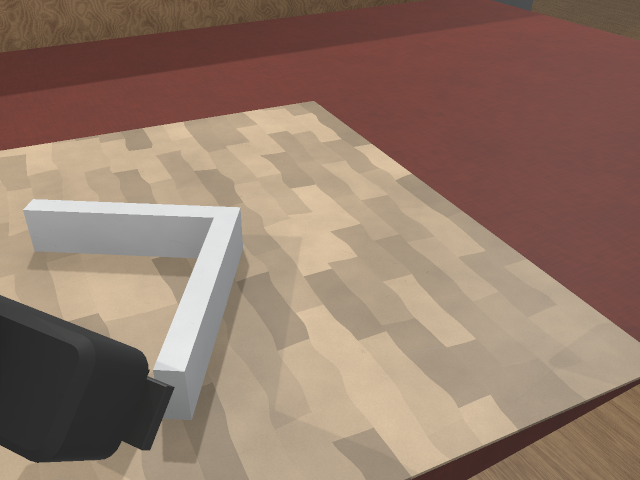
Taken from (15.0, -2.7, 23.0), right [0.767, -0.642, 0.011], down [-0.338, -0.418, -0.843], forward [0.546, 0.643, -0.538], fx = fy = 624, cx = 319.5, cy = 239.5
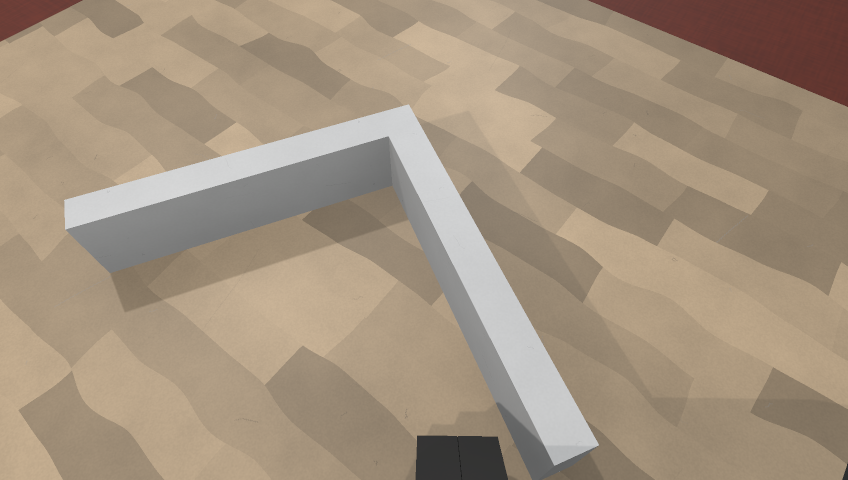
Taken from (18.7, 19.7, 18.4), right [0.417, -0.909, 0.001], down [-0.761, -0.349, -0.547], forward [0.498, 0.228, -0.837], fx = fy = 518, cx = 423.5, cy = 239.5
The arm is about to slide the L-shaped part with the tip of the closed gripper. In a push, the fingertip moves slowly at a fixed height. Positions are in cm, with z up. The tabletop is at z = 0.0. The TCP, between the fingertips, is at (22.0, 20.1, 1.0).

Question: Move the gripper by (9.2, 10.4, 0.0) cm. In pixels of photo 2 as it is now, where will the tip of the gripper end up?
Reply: (321, 156)

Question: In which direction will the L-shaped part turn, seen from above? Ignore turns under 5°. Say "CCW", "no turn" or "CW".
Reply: no turn
